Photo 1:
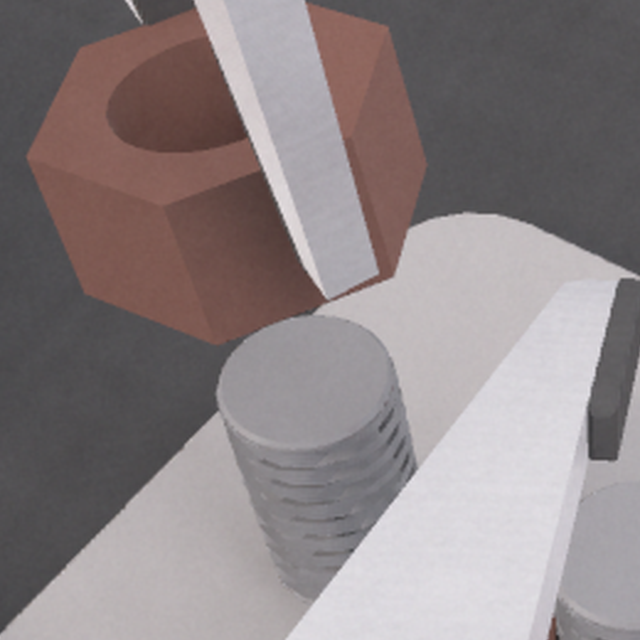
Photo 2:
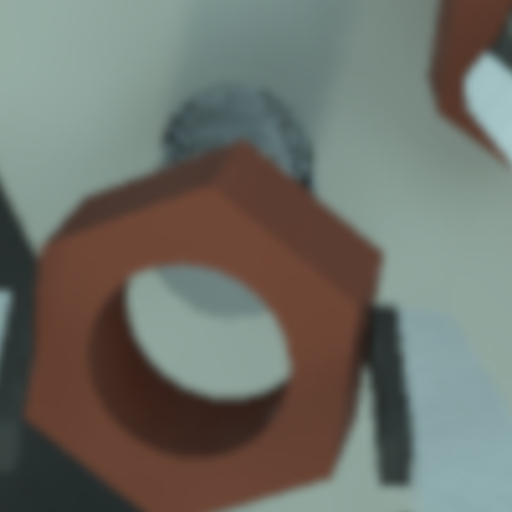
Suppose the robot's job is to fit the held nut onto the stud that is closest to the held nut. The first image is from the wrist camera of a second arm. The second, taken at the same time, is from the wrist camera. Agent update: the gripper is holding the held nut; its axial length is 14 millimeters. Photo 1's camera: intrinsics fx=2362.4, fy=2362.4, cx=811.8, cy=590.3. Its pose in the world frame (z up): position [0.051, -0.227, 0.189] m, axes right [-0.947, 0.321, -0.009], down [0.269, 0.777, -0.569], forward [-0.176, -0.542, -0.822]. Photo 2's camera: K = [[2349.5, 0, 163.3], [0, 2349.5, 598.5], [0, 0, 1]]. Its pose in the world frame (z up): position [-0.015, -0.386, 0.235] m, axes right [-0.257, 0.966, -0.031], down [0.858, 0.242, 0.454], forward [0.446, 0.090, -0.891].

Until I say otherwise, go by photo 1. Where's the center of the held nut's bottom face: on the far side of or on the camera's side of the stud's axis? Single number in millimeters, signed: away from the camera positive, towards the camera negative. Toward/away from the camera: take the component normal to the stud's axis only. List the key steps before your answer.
Photo 1: leading end at (260, 230), stud at (304, 378)
Photo 2: leading end at (222, 306), stud at (234, 240)
Let g be the gap along the axis, d the offset away from photo 1's camera, and s the offset to the right in photo 1
s ≈ -0.2 mm
In photo 1 it looks 12.4 mm out along the axis: 0.66 g + 0.75 d = 12.4
In photo 2 it looks -0.9 mm across the axis (right is positive): -0.97 d + 0.25 s = -0.9
Solving: g = 17.8 mm, d = 0.9 mm
Final answer: 0.9
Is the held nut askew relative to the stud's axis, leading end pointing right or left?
Right
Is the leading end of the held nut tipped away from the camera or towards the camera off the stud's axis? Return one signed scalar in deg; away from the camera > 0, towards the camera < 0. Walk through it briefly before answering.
Leading end at (260, 230)
10 mm back along its center line: (224, 129)
If it were straight, that would be at (234, 142)
The difference has a component of 17.0 px away from the camera
At about 8.9 px/mm, that's 17.0 / 8.9 = 1.9 mm
Its rear end leans asin(1.9 / 10) = 11° that way, so its leading end points towards the camera
Final answer: -11
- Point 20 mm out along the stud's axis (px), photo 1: (259, 218)
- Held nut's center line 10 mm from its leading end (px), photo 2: (197, 347)
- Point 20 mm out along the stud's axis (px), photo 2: (233, 316)
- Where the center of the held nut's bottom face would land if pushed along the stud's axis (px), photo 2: (224, 239)
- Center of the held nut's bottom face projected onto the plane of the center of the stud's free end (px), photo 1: (300, 371)
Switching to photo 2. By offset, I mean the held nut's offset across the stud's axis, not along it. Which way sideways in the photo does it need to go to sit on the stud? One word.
right
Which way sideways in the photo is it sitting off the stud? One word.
left
